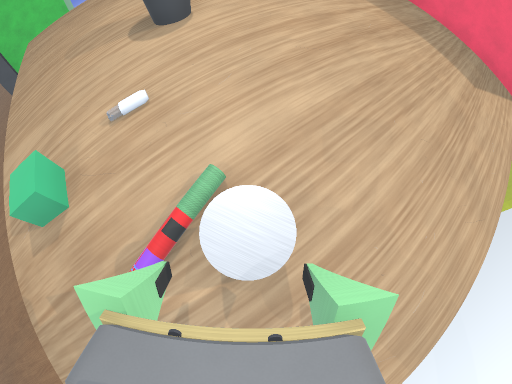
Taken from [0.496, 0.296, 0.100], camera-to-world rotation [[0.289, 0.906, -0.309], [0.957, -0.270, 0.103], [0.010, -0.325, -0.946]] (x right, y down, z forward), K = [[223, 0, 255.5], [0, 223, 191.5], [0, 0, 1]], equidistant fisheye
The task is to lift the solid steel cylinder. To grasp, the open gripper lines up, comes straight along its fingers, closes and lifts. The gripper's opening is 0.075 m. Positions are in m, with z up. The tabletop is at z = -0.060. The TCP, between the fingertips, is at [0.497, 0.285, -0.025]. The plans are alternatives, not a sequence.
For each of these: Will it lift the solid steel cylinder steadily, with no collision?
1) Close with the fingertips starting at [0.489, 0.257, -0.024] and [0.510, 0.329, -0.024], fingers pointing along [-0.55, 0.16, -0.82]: No.
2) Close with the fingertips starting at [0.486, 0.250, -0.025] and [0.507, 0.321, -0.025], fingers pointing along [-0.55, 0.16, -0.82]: No.
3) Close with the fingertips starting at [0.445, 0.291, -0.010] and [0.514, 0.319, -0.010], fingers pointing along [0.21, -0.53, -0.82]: Yes.
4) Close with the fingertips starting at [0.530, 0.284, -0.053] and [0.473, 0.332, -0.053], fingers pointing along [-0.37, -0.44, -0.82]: No.
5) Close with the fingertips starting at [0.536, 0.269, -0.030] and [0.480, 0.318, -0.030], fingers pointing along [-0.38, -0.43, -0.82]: No.
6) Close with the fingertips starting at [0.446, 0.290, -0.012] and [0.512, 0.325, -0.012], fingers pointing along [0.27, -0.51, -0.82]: Yes.
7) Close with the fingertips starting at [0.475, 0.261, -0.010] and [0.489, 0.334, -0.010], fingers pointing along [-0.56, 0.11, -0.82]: Yes.
